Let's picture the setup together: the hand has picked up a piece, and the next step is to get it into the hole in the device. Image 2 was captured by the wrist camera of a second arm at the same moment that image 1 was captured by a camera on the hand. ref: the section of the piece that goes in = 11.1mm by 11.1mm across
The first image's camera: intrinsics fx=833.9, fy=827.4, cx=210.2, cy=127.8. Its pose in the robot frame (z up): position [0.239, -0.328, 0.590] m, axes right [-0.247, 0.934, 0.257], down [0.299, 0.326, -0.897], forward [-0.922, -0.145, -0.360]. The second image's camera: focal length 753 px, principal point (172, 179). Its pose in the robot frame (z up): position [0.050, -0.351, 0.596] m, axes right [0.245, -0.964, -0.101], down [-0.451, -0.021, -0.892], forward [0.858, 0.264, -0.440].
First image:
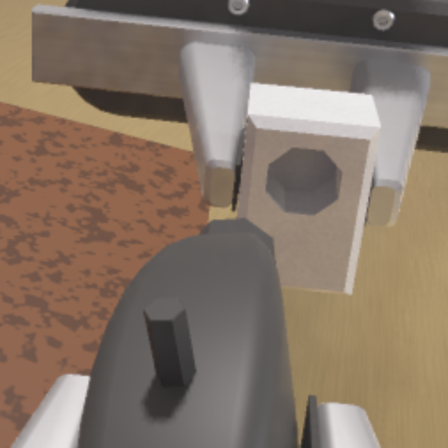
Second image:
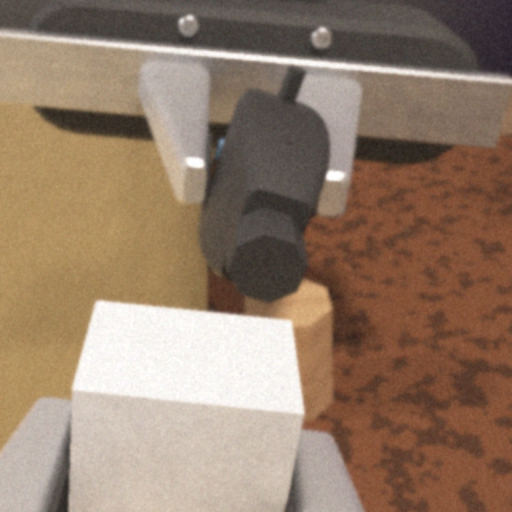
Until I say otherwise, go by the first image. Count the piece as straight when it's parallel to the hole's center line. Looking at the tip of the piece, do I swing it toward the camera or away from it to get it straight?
Away
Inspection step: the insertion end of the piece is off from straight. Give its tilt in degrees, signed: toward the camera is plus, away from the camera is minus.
2°
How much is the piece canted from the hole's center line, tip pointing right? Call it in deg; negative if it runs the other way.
2
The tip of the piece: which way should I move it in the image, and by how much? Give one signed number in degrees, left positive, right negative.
2°
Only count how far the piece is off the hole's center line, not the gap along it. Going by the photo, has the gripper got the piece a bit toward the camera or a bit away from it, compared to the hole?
A bit toward the camera, 1.6 mm.
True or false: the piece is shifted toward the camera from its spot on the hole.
True
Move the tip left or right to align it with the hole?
right
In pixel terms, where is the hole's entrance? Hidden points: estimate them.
(303, 182)
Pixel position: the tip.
(233, 252)
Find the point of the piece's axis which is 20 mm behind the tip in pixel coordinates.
(219, 350)
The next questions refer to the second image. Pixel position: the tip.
(267, 269)
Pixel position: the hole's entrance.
(190, 377)
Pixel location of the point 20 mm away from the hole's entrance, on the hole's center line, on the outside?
(195, 284)
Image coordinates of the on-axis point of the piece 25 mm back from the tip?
(262, 199)
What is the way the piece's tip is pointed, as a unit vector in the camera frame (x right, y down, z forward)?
[-0.08, 0.38, -0.92]
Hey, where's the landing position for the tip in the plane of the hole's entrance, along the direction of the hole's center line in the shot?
(278, 381)
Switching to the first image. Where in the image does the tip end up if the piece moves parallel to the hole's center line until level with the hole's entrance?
(241, 171)
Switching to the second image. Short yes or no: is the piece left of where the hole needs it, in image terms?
No
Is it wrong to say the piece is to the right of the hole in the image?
No
